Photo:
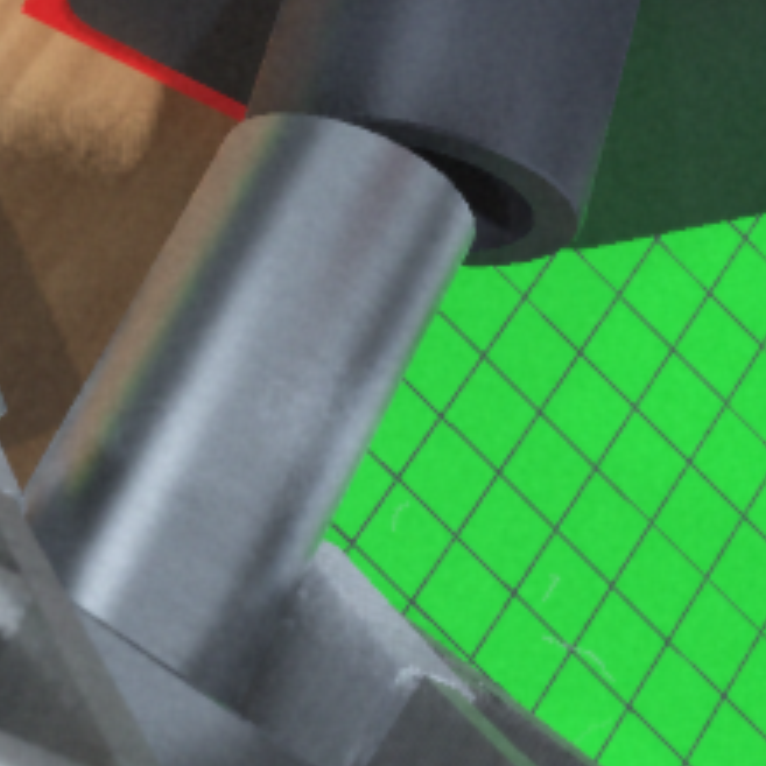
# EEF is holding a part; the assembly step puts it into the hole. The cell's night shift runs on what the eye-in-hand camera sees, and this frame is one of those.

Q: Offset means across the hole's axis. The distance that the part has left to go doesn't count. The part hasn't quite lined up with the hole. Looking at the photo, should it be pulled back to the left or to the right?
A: It should be pulled back to the right.
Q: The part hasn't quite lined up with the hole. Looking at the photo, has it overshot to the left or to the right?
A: It has overshot to the left.
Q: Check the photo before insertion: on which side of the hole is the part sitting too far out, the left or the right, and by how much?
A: The left, 5.3 mm
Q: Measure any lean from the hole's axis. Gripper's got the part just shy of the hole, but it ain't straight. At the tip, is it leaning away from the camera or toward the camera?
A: Away
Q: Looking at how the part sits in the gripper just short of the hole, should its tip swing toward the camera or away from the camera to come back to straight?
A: Its tip should swing 6° toward the camera.
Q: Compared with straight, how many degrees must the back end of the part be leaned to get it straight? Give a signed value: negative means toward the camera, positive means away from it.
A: +6°
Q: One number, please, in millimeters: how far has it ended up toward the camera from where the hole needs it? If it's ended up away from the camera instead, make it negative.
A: +6.4 mm
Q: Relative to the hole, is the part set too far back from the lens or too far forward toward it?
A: Too far forward toward the lens, 6.4 mm.
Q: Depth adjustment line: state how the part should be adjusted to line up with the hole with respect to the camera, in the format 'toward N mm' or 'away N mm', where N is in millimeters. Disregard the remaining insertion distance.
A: away 6.4 mm
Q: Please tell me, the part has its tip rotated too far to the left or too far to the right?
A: Too far to the right.
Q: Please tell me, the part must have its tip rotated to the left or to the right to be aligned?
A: To the left.
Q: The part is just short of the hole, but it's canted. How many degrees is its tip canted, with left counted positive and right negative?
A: -9°
